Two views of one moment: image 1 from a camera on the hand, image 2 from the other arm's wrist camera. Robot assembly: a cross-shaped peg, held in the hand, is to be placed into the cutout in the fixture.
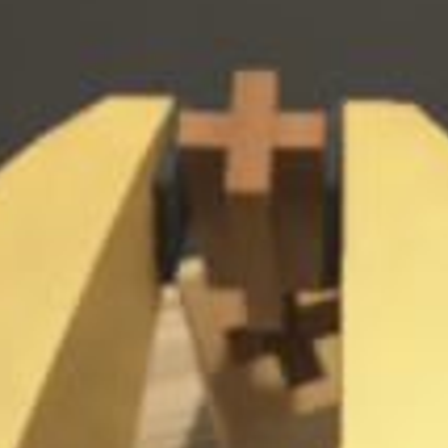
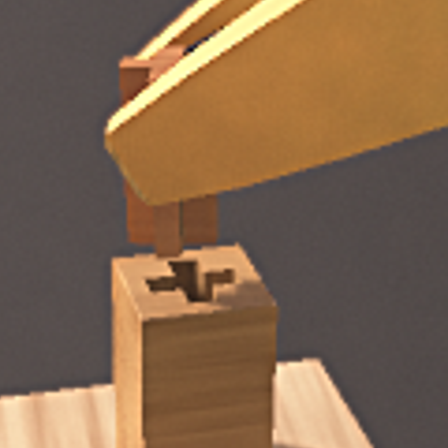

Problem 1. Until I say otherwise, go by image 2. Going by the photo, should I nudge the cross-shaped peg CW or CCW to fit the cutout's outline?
Nudge it 20.4° CCW.

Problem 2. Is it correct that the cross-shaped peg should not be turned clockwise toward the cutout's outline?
Yes

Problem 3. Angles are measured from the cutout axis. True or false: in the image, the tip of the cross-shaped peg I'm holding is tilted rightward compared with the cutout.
True

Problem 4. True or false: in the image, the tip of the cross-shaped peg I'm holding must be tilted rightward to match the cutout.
False

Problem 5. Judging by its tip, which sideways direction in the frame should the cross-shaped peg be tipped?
Left

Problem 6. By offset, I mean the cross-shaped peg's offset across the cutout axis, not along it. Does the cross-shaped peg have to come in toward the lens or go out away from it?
out

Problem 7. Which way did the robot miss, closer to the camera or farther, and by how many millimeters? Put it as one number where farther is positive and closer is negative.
-1.9 mm

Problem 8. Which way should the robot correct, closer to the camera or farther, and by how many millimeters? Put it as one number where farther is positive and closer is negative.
+1.9 mm

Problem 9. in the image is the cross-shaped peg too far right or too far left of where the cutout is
too far left

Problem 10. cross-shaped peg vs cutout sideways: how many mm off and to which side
3.3 mm, left
